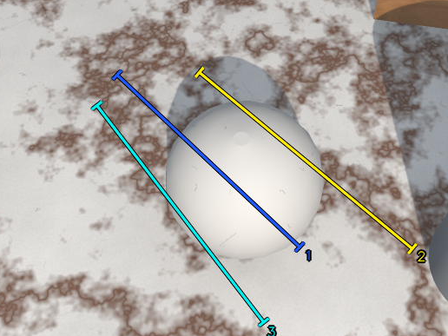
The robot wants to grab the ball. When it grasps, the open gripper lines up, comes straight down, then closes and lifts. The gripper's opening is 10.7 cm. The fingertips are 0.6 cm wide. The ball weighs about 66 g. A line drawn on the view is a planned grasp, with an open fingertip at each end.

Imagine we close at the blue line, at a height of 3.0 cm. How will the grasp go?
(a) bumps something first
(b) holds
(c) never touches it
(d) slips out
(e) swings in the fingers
b
